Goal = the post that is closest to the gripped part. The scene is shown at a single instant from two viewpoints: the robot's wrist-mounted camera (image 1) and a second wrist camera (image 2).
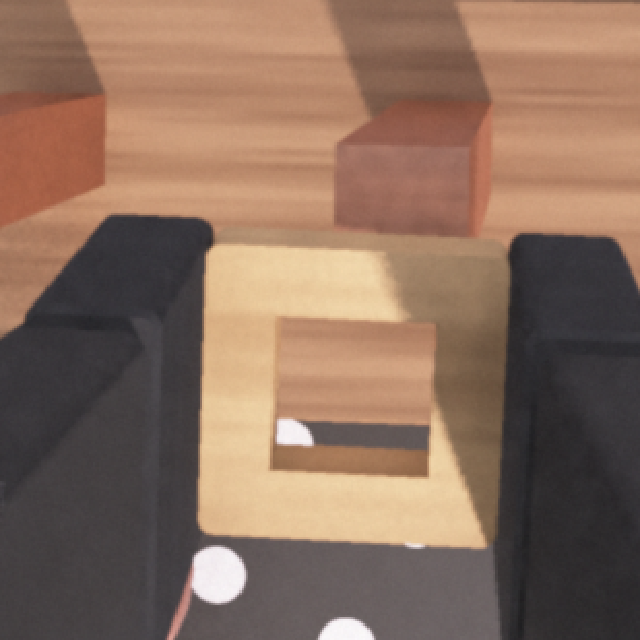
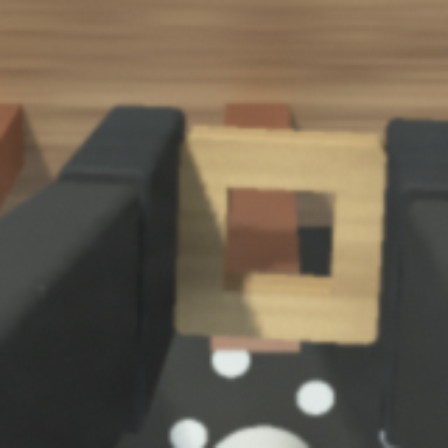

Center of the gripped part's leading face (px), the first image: (356, 373)
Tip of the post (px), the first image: (400, 212)
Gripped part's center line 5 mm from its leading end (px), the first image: (353, 393)
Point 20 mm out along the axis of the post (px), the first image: (376, 247)
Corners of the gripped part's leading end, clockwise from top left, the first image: (216, 225), (507, 239), (492, 518), (208, 503)
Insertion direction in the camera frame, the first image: [0.09, -0.03, 1.00]
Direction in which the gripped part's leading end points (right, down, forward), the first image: [0.02, -0.13, 0.99]
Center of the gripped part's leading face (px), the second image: (281, 224)
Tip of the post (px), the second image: (255, 310)
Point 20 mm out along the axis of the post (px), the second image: (253, 404)
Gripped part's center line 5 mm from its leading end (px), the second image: (279, 239)
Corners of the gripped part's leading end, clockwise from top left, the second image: (187, 125), (384, 134), (374, 323), (181, 313)
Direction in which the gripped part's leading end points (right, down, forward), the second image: [0.02, -0.13, 0.99]
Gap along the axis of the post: 2.8 mm
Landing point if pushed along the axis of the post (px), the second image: (281, 214)
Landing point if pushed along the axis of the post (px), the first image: (359, 365)
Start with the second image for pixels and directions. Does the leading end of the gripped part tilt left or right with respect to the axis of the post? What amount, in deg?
Right, 3.5°
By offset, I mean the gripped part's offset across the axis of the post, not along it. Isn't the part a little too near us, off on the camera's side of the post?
Yes
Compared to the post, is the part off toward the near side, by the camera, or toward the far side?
Toward the near side, 12.2 mm.
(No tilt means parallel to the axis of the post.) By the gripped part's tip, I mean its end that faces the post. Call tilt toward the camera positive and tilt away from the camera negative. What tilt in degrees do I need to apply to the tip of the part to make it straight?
+5.8°
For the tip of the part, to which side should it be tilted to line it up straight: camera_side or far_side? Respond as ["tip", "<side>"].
["tip", "camera_side"]
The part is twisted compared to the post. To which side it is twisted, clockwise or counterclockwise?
Clockwise
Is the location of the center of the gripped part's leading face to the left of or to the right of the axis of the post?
Right
